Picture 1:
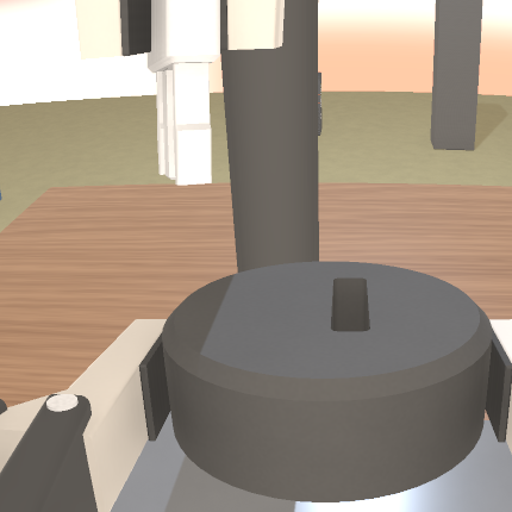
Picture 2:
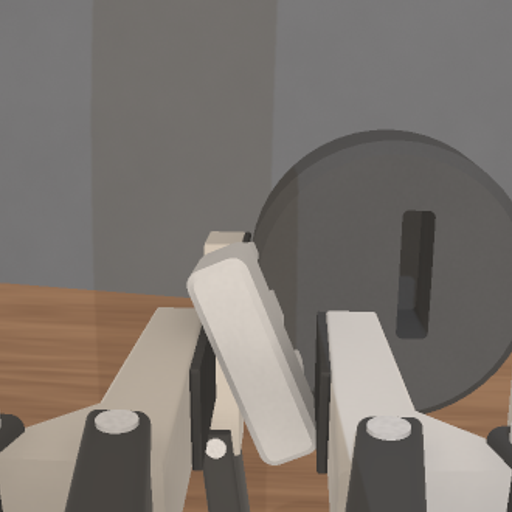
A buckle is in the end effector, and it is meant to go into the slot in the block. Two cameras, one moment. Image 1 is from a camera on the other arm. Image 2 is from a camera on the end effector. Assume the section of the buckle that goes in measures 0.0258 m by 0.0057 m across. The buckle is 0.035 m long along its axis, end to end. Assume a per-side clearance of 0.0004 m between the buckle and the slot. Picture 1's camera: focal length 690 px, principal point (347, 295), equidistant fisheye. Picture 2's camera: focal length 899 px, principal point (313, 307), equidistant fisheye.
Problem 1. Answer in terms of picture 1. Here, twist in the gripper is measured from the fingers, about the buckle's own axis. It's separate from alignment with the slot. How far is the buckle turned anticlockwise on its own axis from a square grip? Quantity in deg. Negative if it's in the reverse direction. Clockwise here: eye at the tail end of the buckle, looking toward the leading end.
23.0

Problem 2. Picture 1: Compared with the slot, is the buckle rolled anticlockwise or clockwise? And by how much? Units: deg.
Anticlockwise, 23.0°

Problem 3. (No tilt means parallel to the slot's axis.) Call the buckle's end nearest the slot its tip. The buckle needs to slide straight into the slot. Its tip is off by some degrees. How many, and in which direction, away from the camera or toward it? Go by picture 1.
5.0 degrees, toward the camera.

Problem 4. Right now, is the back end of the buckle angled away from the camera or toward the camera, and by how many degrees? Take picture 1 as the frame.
Away from the camera, 5.0 degrees

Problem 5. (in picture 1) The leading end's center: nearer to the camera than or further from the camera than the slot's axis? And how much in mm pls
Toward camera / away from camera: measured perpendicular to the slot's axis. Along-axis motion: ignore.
Further, 3.7 mm

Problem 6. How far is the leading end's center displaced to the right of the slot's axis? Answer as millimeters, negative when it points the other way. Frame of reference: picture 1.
-29.2

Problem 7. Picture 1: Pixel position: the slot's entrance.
(350, 302)

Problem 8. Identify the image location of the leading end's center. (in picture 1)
(183, 178)

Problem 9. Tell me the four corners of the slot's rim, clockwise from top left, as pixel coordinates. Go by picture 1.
(333, 278), (366, 278), (370, 331), (330, 331)

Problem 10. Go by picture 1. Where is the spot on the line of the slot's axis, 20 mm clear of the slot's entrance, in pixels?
(350, 194)

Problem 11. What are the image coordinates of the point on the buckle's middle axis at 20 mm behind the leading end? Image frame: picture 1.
(180, 64)

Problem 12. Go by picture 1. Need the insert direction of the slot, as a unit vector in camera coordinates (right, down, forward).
[0.00, 0.94, 0.35]

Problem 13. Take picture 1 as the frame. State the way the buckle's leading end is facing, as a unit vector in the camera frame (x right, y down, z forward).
[0.00, 0.96, 0.27]

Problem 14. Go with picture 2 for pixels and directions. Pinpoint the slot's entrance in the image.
(415, 276)

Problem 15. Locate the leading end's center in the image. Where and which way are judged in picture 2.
(263, 308)

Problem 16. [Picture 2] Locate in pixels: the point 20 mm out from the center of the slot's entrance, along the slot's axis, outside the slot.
(429, 307)

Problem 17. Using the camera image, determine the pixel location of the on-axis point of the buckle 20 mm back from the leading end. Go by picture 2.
(258, 337)

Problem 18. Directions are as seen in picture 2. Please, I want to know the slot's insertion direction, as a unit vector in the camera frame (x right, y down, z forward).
[-0.02, -0.31, 0.95]

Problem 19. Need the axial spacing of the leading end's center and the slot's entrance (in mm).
23.3 mm

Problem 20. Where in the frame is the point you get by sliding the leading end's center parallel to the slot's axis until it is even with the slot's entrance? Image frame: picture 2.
(267, 271)

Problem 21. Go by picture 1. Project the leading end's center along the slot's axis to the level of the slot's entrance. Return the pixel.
(192, 301)

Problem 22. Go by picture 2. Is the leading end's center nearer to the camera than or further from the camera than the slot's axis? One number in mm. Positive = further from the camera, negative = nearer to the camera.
-6.0

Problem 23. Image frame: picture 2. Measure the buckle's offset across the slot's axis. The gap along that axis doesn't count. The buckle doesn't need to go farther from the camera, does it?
Yes, it does.
